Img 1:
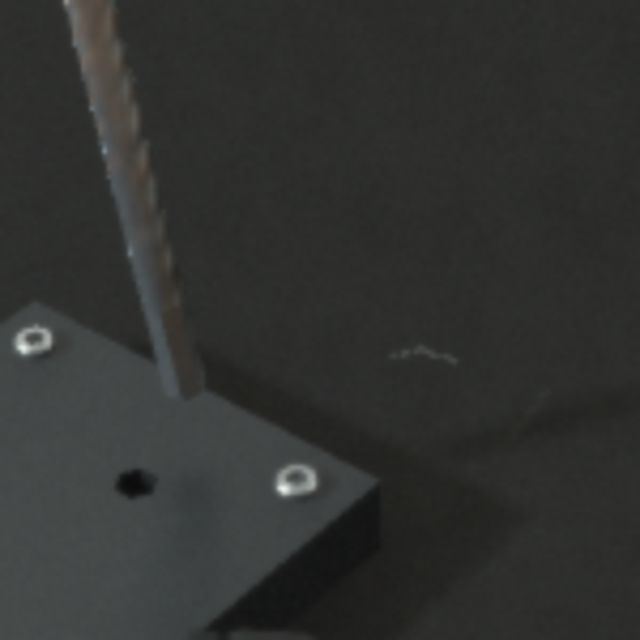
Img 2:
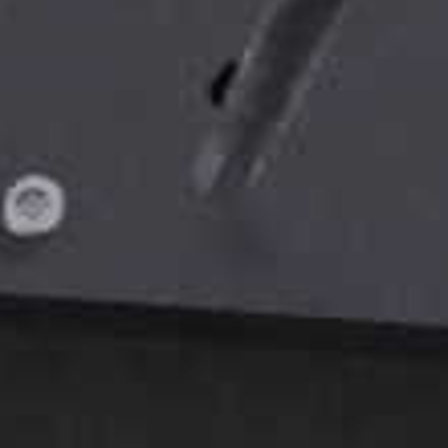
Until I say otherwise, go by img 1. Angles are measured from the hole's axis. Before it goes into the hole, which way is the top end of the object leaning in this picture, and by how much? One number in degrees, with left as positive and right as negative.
9°

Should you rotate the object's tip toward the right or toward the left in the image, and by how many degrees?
Toward the left, 9°

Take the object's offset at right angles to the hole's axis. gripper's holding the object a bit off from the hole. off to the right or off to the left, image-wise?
to the right

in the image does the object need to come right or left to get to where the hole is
left

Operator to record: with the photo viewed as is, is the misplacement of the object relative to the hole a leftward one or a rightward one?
Rightward

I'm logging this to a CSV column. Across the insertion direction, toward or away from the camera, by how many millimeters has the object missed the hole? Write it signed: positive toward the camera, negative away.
-5.5

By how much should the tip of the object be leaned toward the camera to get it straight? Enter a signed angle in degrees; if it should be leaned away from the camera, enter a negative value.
-8°
